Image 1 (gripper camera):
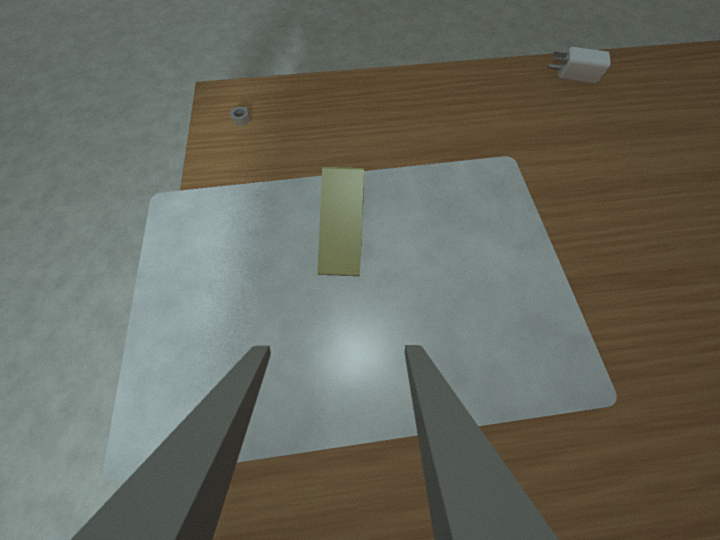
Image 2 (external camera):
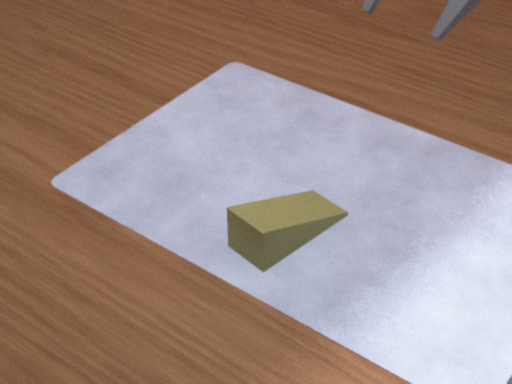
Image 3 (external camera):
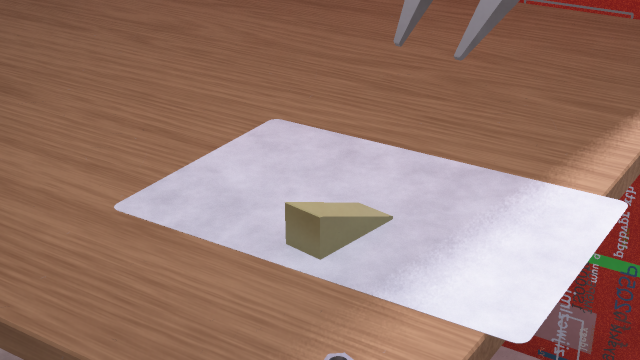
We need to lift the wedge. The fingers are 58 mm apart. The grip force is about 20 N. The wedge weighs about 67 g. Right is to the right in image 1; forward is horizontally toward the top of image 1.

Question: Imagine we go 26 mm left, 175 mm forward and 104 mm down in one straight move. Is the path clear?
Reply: No.
